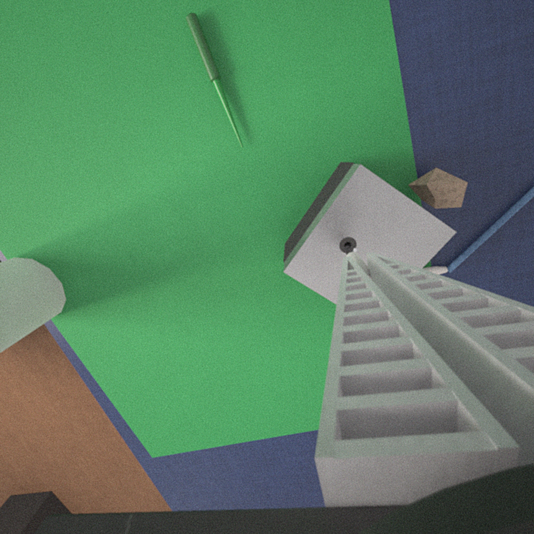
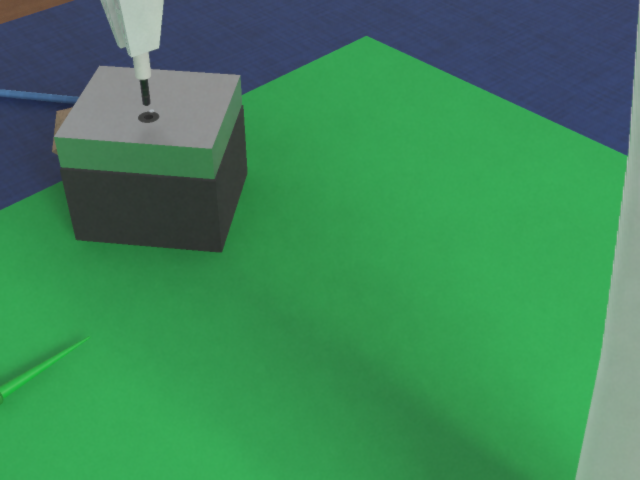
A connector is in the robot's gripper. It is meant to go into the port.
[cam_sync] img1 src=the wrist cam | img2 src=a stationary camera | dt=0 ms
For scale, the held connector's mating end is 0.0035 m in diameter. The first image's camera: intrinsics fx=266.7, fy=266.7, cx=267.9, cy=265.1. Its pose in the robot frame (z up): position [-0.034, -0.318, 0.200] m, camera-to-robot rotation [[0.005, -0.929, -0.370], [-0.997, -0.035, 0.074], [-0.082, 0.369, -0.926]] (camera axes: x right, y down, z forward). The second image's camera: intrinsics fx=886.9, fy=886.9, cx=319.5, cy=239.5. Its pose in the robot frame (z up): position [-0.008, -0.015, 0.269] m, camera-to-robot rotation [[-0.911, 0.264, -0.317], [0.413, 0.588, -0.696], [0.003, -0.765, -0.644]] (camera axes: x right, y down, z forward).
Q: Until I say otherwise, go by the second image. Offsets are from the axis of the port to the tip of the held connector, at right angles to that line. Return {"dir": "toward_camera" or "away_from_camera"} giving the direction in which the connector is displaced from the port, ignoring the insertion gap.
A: {"dir": "toward_camera"}
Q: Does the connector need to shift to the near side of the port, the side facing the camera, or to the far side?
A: far
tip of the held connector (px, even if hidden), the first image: (347, 248)
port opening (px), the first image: (347, 245)
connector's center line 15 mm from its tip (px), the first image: (353, 259)
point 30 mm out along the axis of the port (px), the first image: (361, 265)
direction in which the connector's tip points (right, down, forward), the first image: [0.07, -0.39, 0.92]
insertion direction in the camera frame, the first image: [0.08, -0.37, 0.93]
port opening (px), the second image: (148, 117)
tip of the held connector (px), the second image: (146, 104)
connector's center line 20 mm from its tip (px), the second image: (141, 62)
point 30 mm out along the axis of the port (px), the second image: (139, 56)
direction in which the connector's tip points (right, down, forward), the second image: [-0.02, 0.77, 0.63]
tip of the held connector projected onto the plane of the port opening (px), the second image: (148, 119)
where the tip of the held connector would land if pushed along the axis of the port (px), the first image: (344, 244)
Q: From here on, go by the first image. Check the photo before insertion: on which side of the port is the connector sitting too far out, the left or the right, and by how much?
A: The left, 2.0 mm
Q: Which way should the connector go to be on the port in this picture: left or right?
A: right
